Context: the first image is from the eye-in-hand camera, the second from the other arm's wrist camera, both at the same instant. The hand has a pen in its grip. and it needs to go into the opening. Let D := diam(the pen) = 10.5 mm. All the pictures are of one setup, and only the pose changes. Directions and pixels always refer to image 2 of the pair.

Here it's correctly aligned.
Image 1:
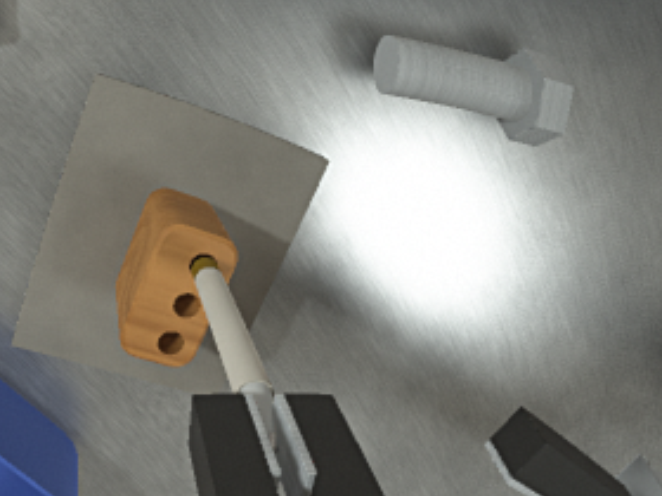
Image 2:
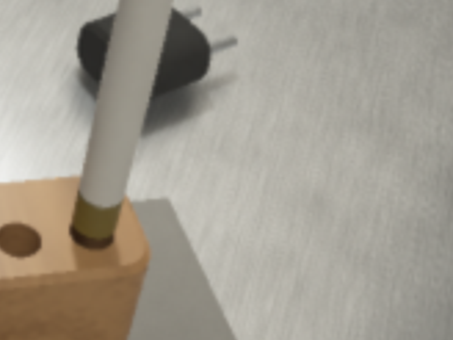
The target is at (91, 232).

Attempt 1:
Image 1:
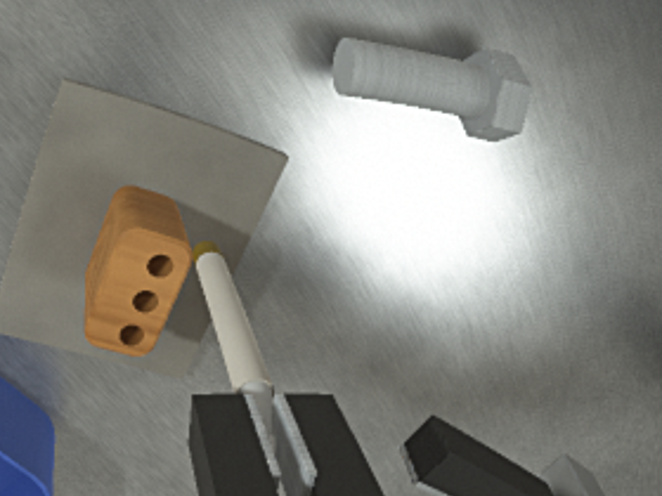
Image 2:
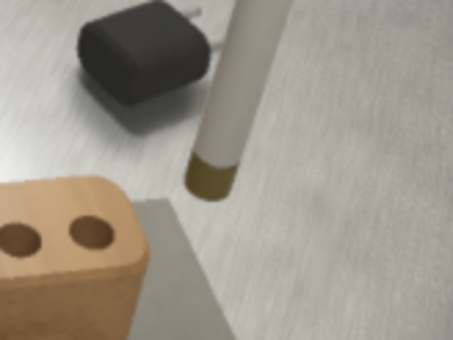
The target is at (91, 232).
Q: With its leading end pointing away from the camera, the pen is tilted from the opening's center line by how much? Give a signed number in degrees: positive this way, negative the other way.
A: 0
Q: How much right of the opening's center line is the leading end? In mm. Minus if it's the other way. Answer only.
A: 22
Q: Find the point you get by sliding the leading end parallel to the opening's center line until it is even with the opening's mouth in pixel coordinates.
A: (186, 252)

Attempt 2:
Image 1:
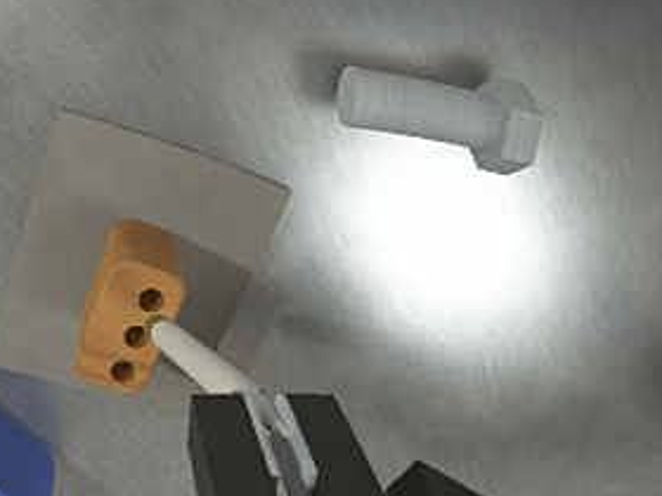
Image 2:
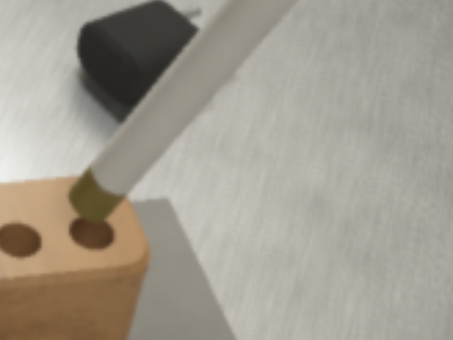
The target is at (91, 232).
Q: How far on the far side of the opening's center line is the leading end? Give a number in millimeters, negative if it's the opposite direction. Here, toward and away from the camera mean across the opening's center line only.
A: -5
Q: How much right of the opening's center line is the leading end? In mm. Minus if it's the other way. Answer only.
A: -2
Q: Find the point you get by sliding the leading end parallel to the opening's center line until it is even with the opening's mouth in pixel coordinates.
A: (78, 244)

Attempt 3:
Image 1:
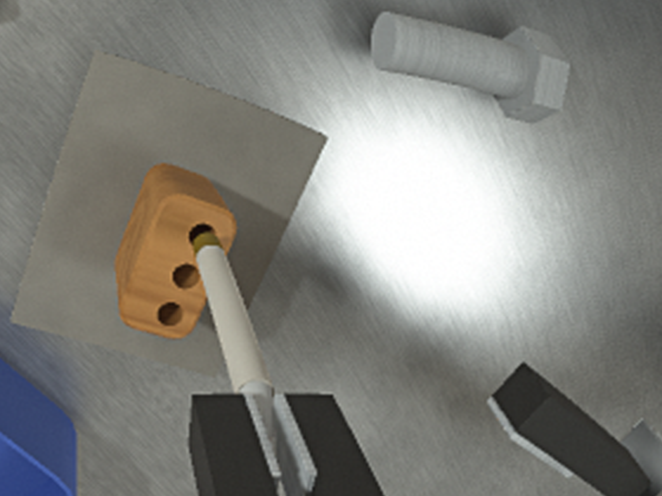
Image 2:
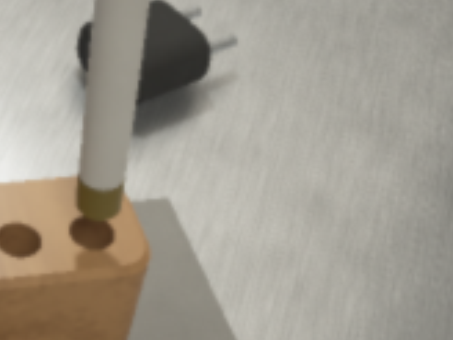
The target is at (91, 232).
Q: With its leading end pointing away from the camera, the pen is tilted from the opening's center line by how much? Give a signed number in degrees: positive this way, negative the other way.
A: 4
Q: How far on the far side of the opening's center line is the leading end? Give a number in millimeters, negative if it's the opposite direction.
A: 0
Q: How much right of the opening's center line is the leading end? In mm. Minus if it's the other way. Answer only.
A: 0
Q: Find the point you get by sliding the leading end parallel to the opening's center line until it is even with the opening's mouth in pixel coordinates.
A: (91, 232)
